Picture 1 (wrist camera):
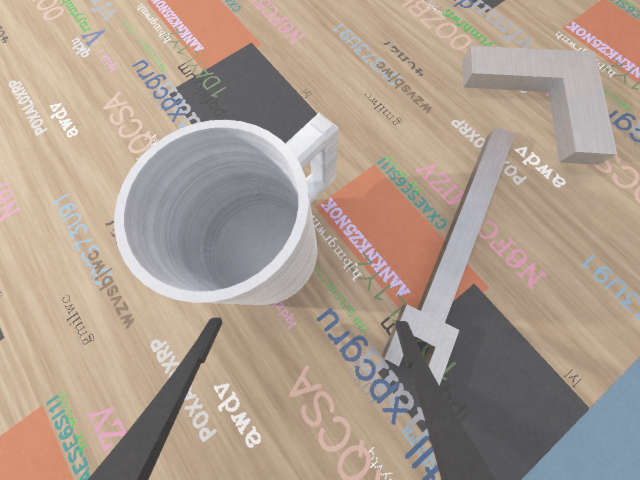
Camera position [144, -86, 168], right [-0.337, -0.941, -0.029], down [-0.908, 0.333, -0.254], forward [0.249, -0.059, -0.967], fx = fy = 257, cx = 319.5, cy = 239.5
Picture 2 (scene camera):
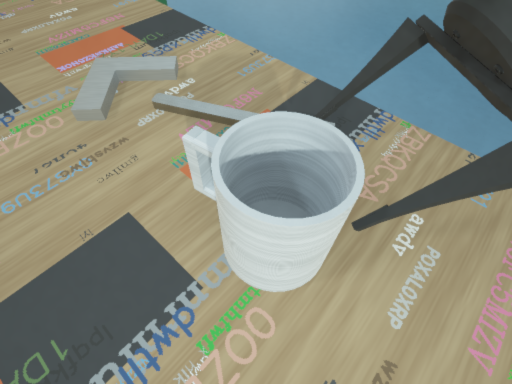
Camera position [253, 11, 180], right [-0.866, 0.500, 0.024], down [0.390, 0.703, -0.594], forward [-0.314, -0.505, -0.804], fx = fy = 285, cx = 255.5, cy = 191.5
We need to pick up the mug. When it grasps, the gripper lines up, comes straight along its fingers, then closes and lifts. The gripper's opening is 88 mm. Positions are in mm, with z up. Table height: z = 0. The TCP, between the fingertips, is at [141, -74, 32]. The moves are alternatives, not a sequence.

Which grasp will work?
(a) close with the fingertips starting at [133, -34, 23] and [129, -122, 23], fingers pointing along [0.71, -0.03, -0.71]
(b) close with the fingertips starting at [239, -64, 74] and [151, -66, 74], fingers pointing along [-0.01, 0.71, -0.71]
(b)

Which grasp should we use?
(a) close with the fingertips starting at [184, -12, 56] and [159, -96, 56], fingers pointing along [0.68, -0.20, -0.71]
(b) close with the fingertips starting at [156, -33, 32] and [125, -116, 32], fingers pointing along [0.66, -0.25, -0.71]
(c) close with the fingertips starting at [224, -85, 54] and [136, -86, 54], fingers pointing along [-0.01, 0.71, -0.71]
(c)

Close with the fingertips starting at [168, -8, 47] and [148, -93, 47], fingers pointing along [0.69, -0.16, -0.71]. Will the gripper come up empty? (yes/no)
yes
